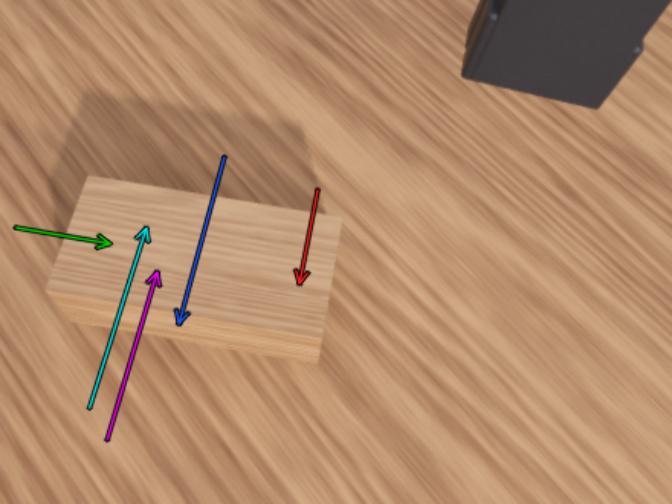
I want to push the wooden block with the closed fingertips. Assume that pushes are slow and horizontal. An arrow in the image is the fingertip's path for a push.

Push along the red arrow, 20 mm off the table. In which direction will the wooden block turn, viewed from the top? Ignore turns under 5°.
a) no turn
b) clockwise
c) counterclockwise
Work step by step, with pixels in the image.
The push goes from (317, 189) to (299, 283).
In the image, it goes mostly down.
The center of mass is at (203, 270). Projected to the push's height, it's at (202, 265).
The push's line passes right of the center of mass.
Pushing down, right of the center of mass, turns it clockwise.
Answer: b
